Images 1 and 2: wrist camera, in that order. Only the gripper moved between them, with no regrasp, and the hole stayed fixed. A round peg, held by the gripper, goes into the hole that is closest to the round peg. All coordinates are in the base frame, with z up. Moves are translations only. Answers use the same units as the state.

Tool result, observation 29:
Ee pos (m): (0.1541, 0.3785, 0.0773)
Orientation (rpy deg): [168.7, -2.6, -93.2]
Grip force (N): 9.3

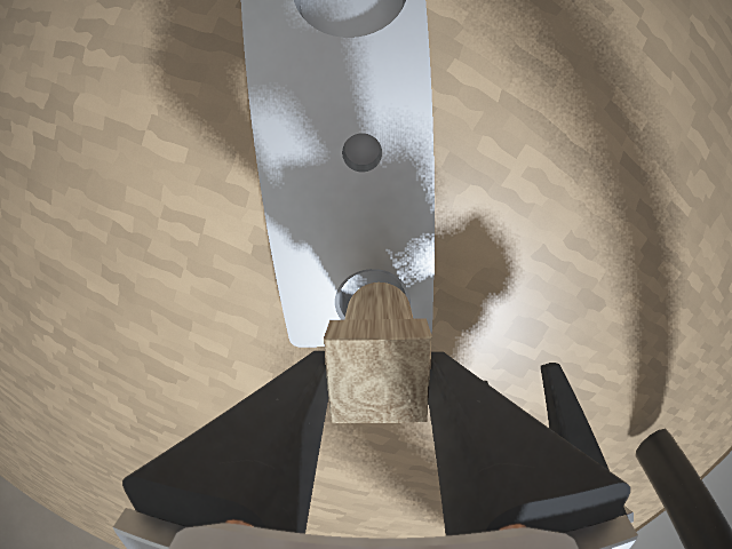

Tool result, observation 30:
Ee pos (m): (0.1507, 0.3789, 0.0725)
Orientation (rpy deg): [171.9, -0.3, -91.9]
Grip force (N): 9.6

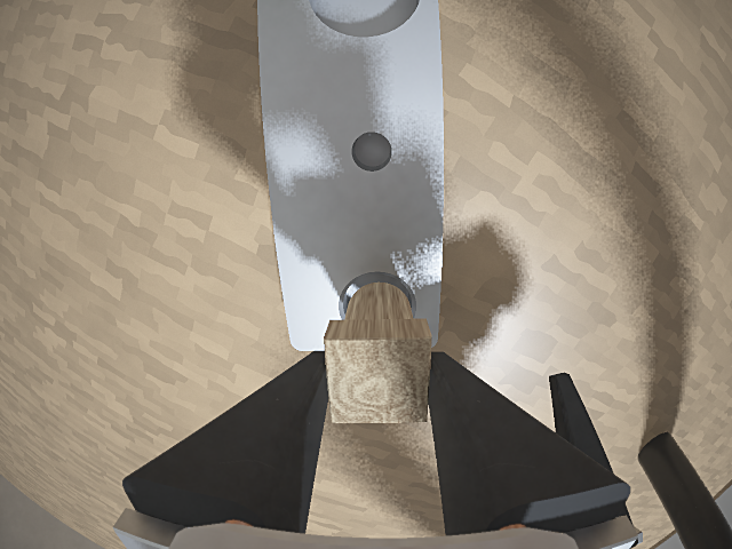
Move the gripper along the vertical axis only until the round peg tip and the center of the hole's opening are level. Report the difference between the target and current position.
(0.0000, 0.0000, -0.0029)
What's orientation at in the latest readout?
[171.9, -0.3, -91.9]
